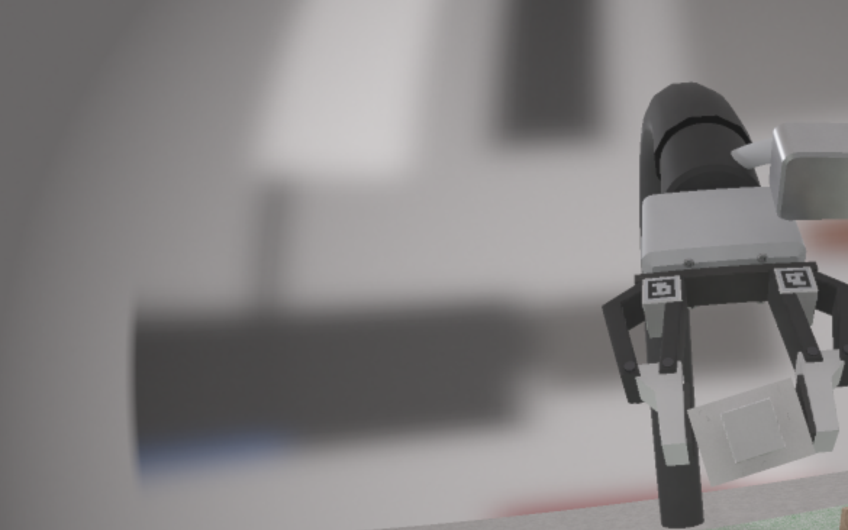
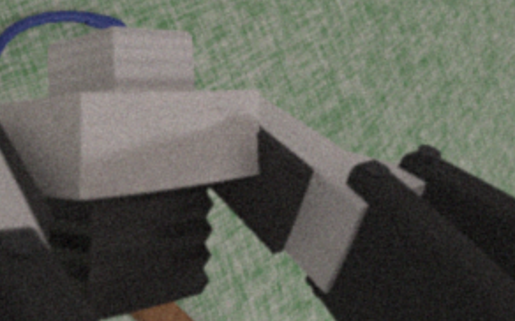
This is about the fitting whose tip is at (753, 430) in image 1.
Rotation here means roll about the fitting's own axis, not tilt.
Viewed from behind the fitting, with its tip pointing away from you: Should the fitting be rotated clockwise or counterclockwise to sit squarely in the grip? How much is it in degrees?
13° counterclockwise
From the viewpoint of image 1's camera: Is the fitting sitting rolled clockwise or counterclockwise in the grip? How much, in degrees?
13° counterclockwise
